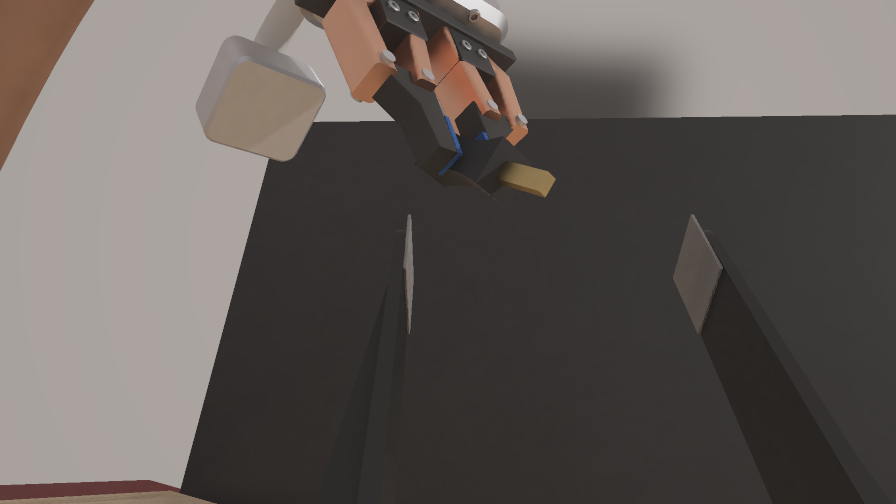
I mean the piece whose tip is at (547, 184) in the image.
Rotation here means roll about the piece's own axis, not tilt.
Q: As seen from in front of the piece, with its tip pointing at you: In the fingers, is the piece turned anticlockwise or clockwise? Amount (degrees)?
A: 16 degrees clockwise
